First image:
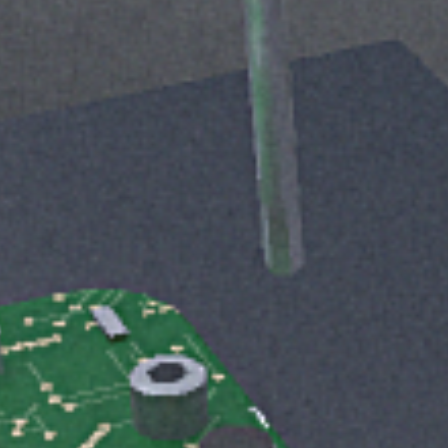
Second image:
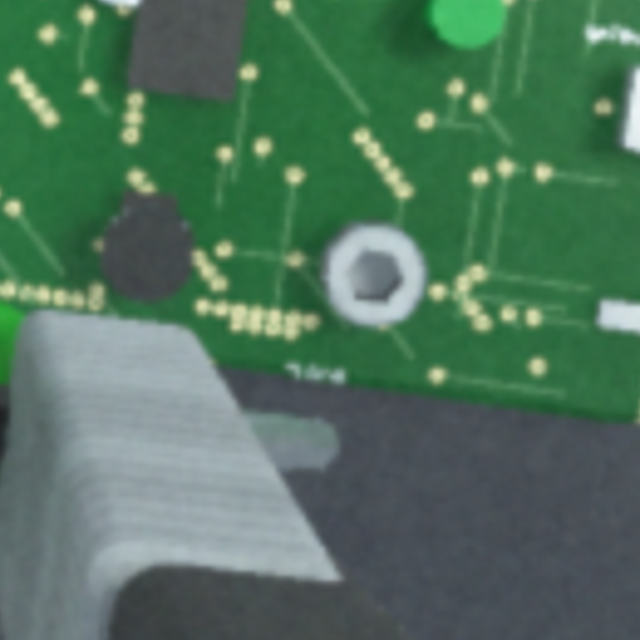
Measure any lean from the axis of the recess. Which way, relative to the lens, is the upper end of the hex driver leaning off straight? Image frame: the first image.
Toward the lens
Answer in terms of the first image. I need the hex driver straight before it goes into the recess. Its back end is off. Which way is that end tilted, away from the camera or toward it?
Toward the camera.
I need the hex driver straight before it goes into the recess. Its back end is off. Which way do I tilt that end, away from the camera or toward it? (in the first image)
Away from the camera.
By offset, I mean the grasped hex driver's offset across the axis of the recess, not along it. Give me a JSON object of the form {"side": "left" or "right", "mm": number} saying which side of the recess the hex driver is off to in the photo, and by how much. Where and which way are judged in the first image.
{"side": "right", "mm": 12}
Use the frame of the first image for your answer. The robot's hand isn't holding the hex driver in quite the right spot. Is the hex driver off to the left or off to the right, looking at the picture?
It's off to the right.
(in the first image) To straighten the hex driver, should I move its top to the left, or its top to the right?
Top to the right
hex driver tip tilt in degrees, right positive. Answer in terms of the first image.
2
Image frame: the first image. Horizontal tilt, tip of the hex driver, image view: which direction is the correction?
Left
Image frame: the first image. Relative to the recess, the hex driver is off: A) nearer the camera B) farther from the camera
B
